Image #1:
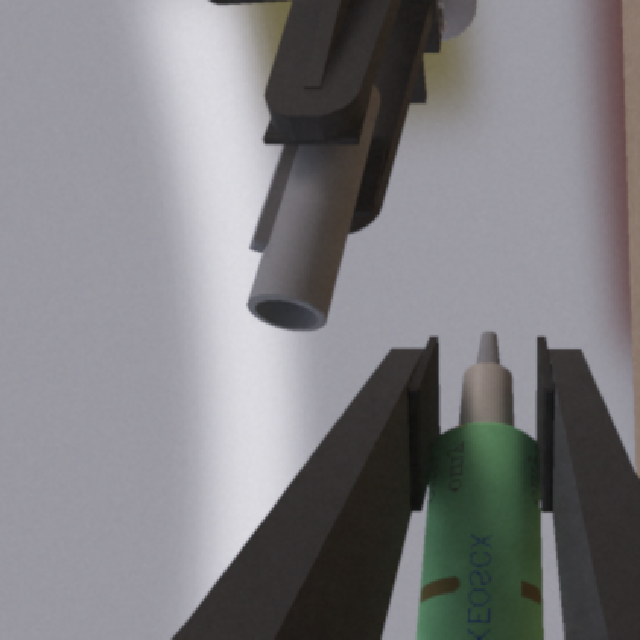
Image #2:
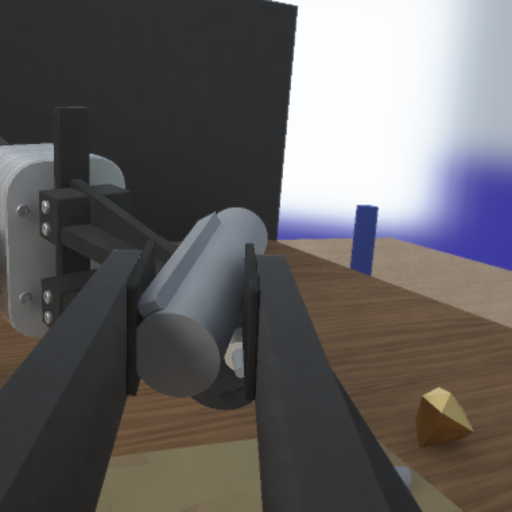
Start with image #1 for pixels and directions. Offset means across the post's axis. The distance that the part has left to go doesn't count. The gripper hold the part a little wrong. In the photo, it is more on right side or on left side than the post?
Left side
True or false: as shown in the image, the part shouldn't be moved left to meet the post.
True
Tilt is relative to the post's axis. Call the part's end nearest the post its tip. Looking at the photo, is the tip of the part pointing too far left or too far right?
It's pointing too far left.
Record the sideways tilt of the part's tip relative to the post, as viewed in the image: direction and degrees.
Left, 2°
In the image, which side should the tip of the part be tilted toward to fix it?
Right
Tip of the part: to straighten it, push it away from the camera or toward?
Toward
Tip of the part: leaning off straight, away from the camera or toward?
Away
